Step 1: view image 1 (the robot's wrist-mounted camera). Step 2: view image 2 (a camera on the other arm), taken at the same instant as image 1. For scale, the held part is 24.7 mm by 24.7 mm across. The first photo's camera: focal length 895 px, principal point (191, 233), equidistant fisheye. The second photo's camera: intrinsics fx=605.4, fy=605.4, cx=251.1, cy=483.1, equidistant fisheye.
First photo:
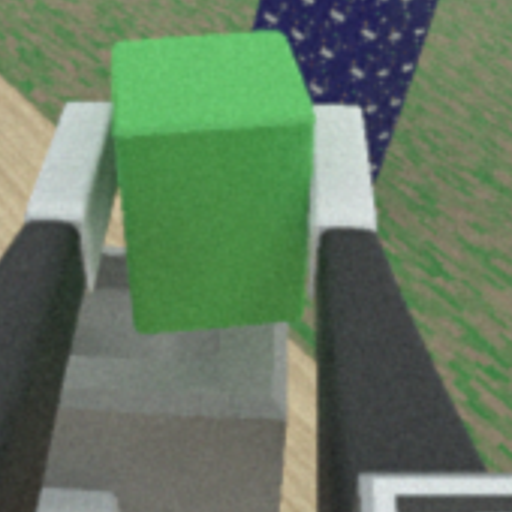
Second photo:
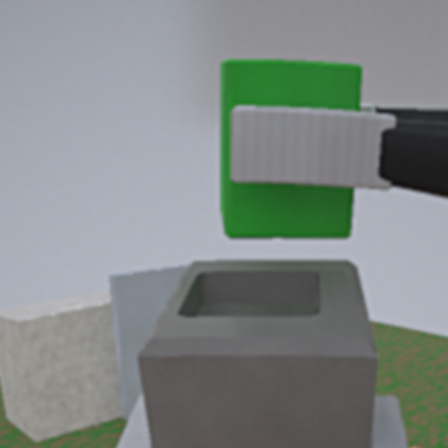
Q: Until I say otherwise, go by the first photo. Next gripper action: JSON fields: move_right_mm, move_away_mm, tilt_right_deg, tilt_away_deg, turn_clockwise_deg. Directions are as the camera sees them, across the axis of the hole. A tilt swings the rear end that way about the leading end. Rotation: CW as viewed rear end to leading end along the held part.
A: {"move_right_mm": -10.9, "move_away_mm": 6.8, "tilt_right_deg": 1, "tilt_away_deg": 3, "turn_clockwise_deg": 10}
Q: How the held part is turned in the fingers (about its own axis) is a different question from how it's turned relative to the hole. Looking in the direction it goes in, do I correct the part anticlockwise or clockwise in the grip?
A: clockwise
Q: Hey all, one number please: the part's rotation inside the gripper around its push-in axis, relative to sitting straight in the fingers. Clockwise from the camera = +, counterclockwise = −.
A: -10°
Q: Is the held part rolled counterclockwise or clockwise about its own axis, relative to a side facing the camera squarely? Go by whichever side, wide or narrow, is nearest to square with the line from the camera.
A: Counterclockwise
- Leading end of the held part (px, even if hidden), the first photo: (211, 274)
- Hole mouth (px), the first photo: (144, 303)
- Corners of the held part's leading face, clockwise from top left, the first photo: (132, 233), (275, 221), (300, 320), (138, 335)
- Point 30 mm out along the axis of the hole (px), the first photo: (133, 147)
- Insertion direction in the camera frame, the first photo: [0.02, 0.81, 0.59]
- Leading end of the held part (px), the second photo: (281, 223)
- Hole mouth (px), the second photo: (253, 291)
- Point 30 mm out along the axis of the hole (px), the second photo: (246, 142)
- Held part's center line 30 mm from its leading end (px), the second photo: (285, 82)
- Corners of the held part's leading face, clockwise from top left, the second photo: (222, 211), (325, 212), (348, 239), (228, 239)
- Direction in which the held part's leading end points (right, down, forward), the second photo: [-0.01, 0.78, 0.63]
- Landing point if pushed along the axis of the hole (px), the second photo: (282, 272)
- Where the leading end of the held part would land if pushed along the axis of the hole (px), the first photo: (212, 328)
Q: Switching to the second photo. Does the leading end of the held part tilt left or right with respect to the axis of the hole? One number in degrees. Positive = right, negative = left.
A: -3
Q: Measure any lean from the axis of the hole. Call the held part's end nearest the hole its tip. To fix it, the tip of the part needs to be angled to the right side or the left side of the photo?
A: It needs to be angled to the right side.
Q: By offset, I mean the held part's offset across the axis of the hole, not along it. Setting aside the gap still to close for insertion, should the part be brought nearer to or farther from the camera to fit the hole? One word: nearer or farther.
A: nearer
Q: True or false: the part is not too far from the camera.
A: False
